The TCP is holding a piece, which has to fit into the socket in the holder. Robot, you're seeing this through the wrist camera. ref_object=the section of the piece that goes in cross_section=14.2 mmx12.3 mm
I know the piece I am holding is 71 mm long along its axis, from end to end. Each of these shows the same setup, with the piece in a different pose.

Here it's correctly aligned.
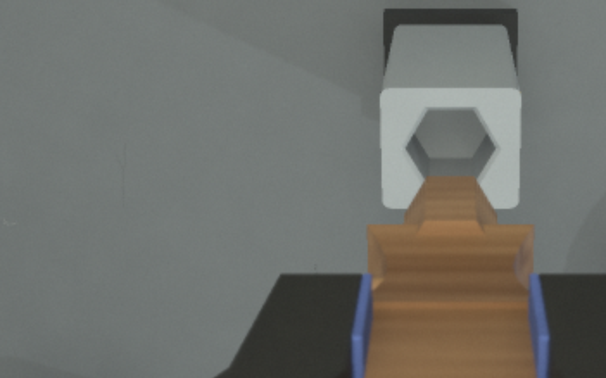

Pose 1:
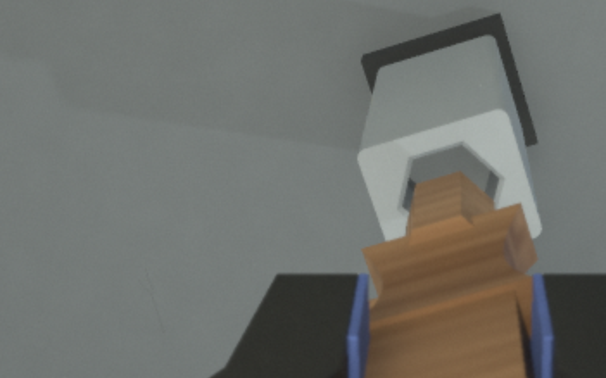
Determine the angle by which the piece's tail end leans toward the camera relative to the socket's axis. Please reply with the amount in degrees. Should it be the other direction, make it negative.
0
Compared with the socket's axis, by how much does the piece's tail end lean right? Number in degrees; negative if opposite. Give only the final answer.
0
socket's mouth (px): (450, 194)
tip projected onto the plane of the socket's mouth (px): (449, 194)

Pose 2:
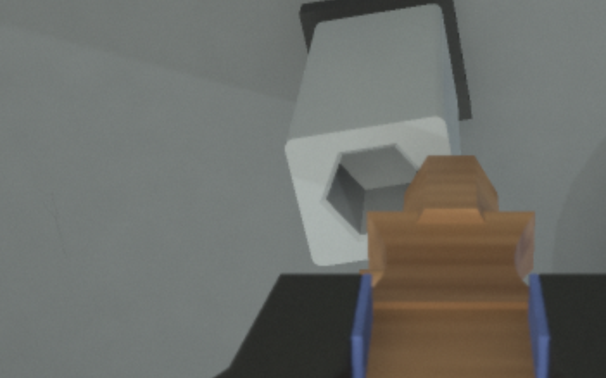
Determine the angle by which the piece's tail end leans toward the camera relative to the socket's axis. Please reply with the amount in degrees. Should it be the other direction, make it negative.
+3
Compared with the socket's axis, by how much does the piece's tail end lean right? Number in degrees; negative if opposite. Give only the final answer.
-1
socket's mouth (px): (377, 193)
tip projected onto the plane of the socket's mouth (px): (450, 182)

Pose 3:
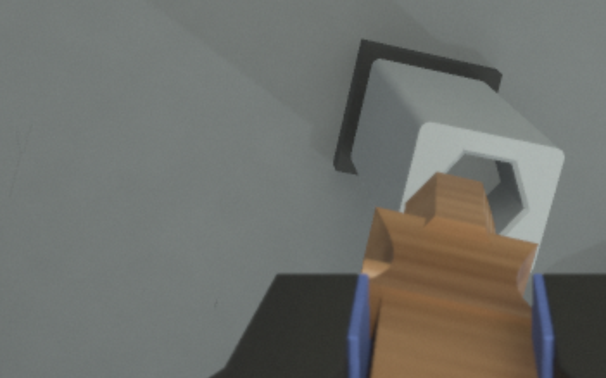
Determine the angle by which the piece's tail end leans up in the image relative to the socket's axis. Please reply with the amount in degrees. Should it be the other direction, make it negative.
-2
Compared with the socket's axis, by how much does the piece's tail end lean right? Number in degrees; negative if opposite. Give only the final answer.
-11
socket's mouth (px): (478, 200)
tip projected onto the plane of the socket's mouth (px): (436, 191)

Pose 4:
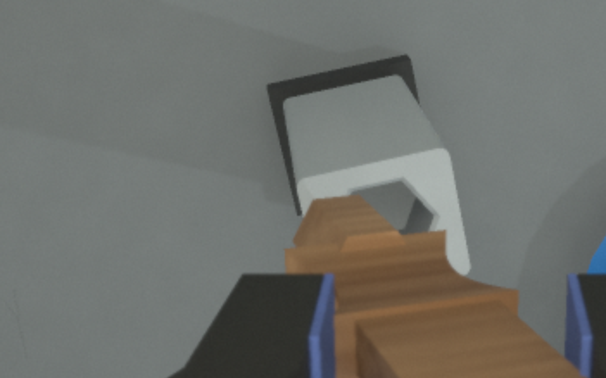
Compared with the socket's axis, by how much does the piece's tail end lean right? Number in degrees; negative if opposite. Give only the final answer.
+10
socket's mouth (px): (385, 228)
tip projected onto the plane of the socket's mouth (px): (331, 214)
